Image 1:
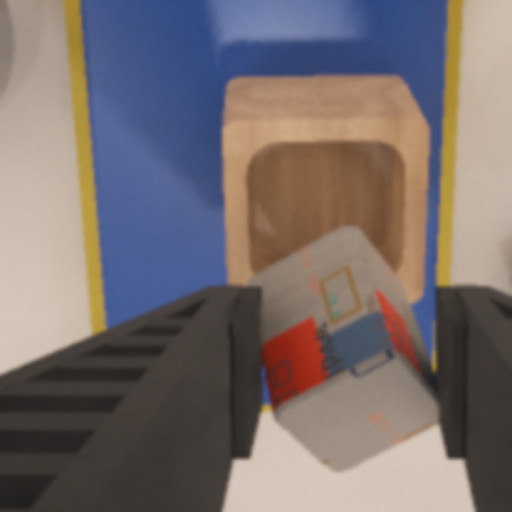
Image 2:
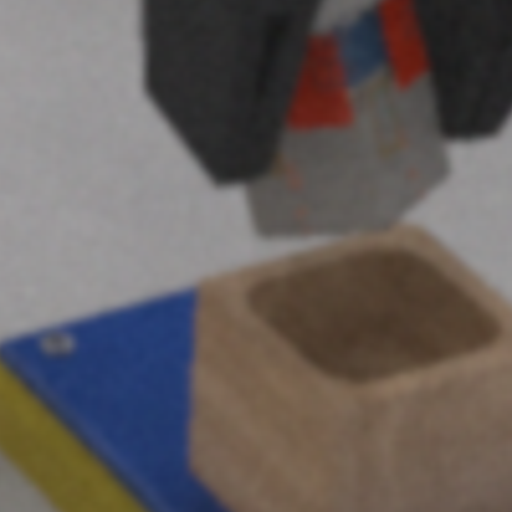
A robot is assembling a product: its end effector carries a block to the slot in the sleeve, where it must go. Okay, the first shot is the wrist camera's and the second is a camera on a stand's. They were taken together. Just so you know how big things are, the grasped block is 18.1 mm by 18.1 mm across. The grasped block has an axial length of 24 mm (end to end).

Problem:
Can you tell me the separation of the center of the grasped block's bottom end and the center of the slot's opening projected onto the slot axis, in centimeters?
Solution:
1.0
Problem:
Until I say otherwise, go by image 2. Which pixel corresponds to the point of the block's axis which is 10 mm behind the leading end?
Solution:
(333, 121)
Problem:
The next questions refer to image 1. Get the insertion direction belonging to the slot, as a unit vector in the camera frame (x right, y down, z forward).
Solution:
[-0.09, -0.35, 0.93]
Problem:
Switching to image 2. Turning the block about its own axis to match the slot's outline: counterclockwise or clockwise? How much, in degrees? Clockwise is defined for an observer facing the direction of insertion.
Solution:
31.7 degrees clockwise
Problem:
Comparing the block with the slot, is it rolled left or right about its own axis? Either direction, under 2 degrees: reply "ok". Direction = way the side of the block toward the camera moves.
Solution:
Right
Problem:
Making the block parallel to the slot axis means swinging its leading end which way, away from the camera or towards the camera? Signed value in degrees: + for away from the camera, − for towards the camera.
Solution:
12.0
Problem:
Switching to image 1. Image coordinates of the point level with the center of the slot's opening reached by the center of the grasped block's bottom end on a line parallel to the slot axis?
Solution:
(321, 255)
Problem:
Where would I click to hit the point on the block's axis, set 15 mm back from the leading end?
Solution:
(349, 365)
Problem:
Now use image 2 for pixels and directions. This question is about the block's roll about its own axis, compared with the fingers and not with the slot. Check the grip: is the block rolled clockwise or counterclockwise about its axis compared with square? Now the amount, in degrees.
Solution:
28.0 degrees counterclockwise
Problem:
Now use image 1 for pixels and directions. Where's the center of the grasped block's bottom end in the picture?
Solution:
(326, 285)
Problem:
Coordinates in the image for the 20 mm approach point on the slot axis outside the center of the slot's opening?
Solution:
(337, 273)
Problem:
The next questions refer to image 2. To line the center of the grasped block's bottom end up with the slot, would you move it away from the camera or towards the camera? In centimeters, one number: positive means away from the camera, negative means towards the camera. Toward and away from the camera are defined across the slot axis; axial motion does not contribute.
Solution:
-0.6
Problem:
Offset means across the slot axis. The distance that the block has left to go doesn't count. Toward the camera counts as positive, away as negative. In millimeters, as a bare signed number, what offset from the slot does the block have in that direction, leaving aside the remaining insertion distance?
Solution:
-6
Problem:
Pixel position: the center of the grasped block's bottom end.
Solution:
(354, 206)
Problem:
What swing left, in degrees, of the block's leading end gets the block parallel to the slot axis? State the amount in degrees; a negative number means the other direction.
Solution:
17.6
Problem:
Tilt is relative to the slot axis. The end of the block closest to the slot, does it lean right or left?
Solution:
It leans right.
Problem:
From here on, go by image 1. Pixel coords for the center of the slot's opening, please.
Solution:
(326, 216)
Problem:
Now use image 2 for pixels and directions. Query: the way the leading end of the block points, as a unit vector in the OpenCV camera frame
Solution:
[0.25, 0.86, 0.44]
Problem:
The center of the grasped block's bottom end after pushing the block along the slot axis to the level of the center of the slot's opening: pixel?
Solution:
(349, 285)
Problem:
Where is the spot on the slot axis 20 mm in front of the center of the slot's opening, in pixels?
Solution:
(385, 157)
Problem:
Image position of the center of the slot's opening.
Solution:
(373, 313)
